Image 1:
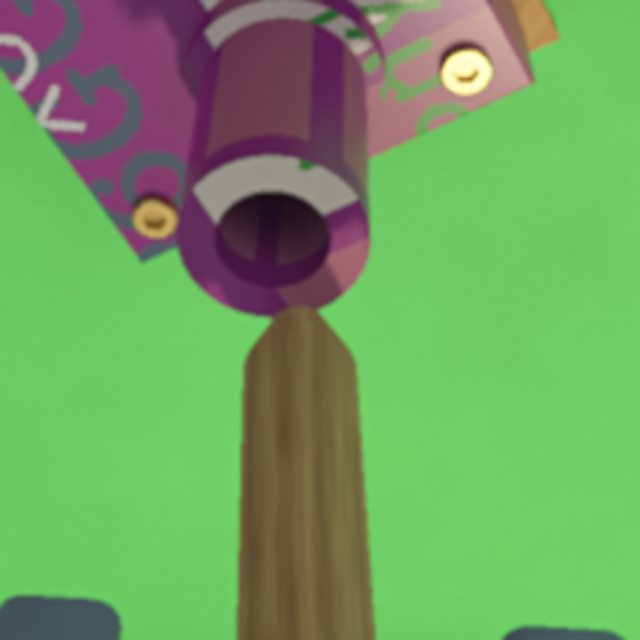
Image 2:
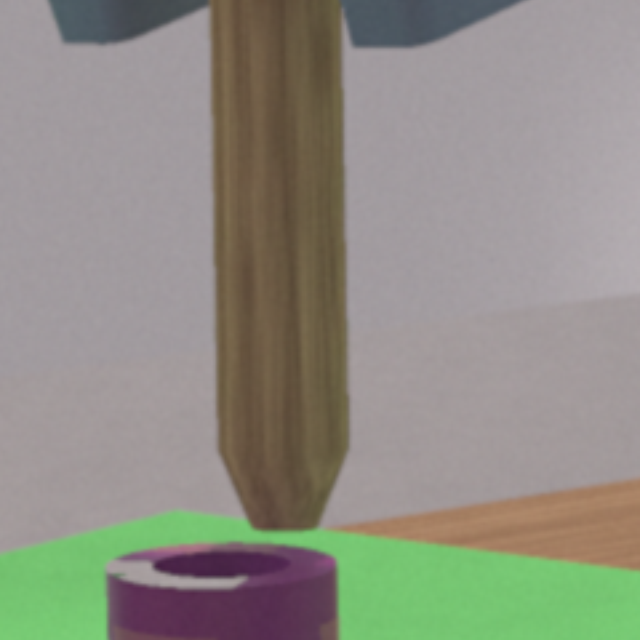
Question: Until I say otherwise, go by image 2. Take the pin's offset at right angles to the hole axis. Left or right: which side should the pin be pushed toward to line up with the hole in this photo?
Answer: left
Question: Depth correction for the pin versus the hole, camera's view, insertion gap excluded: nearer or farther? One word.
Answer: nearer
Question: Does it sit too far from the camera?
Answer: Yes.
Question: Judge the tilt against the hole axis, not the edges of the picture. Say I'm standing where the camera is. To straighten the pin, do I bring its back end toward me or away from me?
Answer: Toward
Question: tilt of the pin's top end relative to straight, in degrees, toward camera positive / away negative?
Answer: -3°
